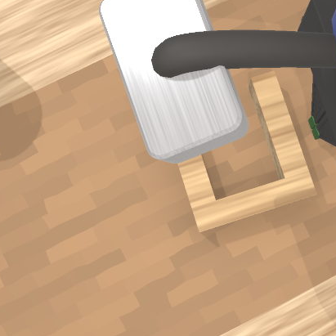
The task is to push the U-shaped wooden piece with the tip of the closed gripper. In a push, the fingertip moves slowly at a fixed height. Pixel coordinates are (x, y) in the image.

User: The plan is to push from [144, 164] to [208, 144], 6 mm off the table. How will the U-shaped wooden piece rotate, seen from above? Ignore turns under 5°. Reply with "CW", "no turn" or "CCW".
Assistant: CW
